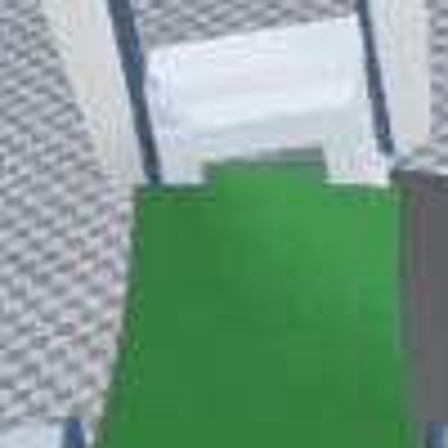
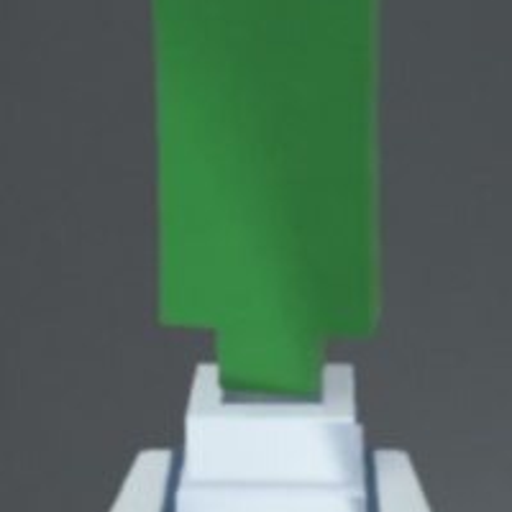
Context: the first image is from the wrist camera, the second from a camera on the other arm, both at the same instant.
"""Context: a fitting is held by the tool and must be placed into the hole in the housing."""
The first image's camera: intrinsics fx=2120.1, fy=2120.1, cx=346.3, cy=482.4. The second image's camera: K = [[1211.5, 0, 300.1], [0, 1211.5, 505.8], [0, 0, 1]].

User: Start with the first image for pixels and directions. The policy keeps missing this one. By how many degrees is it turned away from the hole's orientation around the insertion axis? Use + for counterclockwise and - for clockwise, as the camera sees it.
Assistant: -10°
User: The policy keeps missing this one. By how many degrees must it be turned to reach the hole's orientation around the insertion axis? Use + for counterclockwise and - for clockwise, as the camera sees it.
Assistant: 10°
